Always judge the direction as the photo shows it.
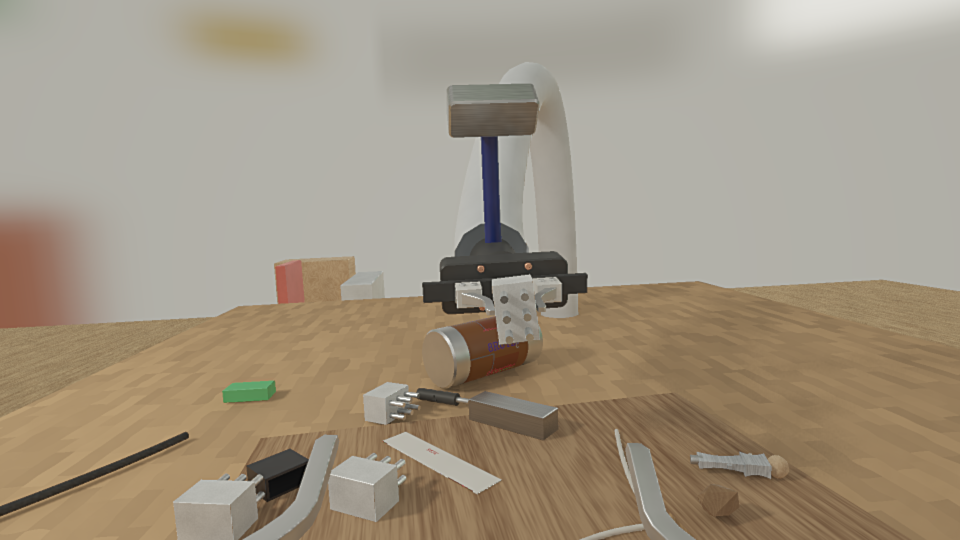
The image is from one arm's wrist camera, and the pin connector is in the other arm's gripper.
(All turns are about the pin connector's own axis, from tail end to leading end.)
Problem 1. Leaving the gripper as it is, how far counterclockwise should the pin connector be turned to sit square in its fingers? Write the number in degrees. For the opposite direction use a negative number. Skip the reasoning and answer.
-5

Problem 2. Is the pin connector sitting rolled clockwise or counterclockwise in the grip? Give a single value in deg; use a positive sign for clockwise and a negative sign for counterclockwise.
-5

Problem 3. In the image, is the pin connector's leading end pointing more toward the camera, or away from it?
toward
